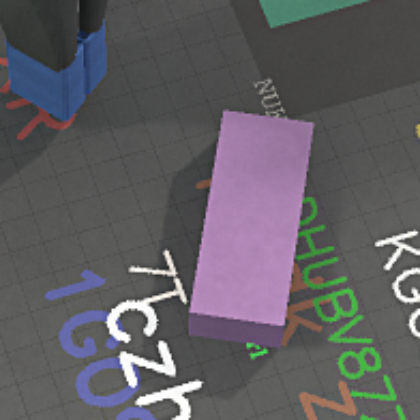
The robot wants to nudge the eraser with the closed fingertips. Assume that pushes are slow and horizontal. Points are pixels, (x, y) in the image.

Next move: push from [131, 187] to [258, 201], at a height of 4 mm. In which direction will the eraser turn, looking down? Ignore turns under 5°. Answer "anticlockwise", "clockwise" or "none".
clockwise

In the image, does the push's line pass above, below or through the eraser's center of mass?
Above it

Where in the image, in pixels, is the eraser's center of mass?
[251, 227]
